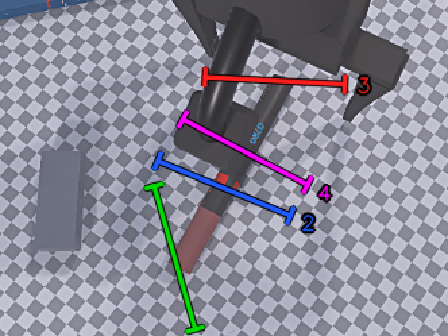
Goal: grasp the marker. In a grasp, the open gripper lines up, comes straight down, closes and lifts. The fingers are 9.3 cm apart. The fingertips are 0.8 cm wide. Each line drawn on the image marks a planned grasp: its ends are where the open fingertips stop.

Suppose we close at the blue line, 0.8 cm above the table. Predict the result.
It's held firmly, and lifts cleanly.
